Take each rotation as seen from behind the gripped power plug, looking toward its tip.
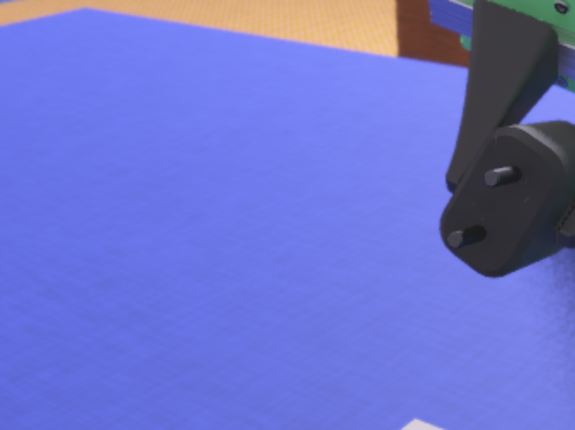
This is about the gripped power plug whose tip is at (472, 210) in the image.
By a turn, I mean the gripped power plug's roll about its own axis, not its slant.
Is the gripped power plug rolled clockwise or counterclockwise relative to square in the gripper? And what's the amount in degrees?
counterclockwise, 11°
